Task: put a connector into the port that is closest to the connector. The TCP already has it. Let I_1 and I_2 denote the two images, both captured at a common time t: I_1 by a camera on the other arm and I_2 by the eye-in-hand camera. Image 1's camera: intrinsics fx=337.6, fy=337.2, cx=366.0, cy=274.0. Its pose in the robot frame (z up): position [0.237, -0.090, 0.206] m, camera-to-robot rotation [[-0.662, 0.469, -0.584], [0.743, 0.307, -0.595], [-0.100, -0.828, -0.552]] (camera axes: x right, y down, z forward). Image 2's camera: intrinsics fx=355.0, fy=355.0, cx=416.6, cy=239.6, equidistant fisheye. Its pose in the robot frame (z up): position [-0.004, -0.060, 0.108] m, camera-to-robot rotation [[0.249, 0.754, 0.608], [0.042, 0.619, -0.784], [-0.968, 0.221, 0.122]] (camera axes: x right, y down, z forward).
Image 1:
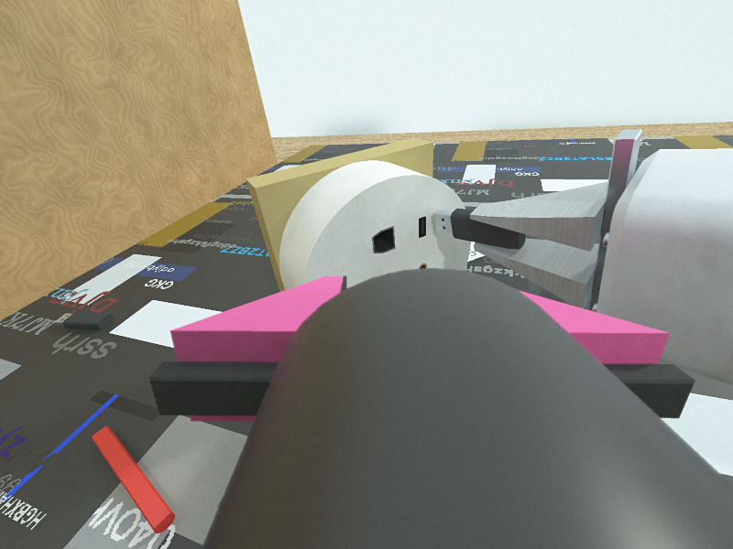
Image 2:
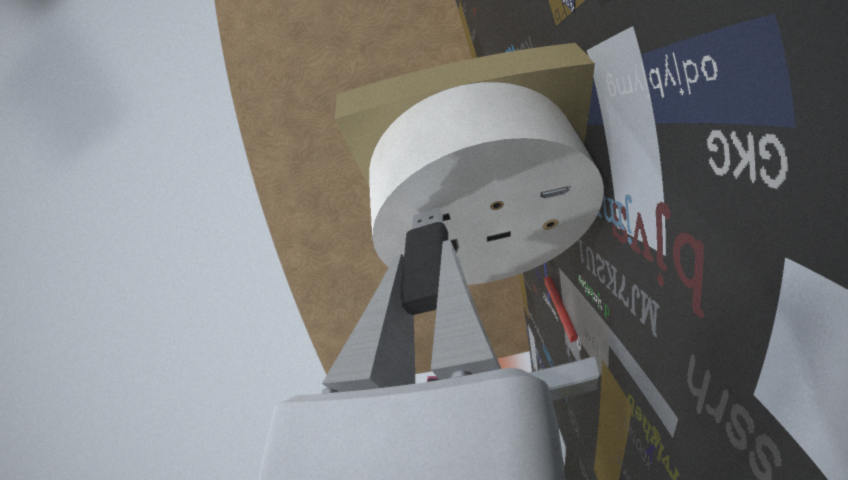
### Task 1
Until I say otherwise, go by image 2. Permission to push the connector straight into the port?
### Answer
Not yet. Swing the connector's rear end 7 degrees right and 16 degrees away from the camera, pivoting on its leading end. Turn it 10 degrees clockwise, as seen from its rear end. Move the connector 3.4 mm right and 8.3 mm away from the camera. Then push it straight in.
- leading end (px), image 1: (437, 220)
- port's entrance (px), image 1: (422, 227)
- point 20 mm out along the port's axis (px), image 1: (445, 239)
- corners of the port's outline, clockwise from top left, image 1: (418, 218), (425, 215), (426, 235), (418, 238)
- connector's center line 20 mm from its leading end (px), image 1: (468, 225)
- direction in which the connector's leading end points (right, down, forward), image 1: [-0.71, -0.24, 0.66]
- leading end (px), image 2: (427, 214)
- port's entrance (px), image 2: (436, 219)
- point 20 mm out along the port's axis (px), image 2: (443, 257)
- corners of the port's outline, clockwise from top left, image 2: (421, 219), (449, 212), (450, 219), (423, 225)
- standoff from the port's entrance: 2.9 mm
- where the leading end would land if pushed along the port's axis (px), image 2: (426, 209)
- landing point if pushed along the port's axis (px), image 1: (434, 218)
